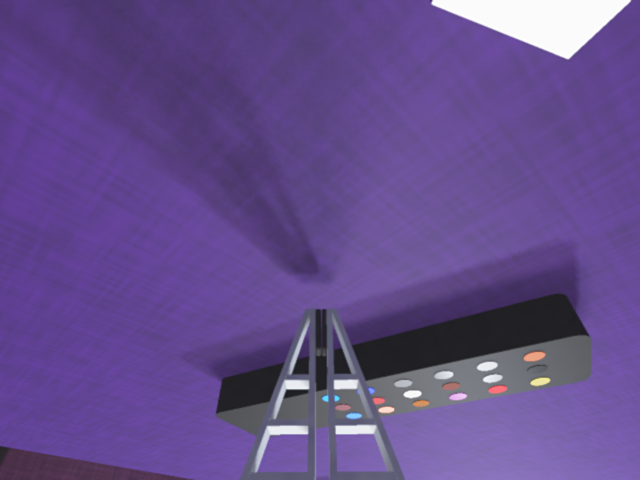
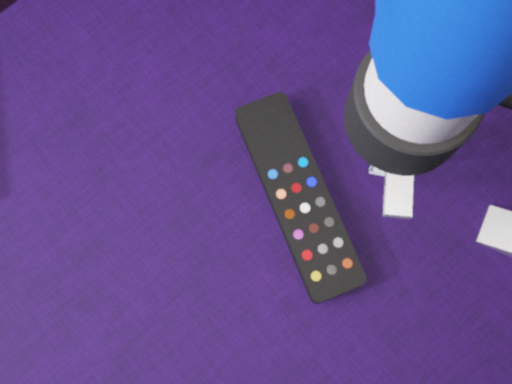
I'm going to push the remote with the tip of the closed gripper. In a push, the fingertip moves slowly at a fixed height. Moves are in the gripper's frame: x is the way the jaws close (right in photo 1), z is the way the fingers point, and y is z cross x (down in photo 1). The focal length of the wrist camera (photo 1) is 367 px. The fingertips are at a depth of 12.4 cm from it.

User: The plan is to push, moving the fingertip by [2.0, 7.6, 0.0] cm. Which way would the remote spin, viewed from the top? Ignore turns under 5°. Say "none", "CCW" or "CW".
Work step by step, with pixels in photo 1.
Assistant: The push goes from [321, 312] to [362, 398].
In photo 1, it goes mostly down.
The center of mass is at [382, 379].
The push's line passes left of the center of mass.
Pushing down, left of the center of mass, turns it counterclockwise.
Answer: CCW

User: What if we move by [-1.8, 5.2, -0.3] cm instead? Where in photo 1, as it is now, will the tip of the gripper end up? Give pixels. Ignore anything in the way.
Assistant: [280, 384]

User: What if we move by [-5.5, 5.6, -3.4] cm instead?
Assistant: [178, 471]

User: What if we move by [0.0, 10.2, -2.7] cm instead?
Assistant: [322, 477]

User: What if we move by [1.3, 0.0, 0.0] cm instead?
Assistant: [358, 312]
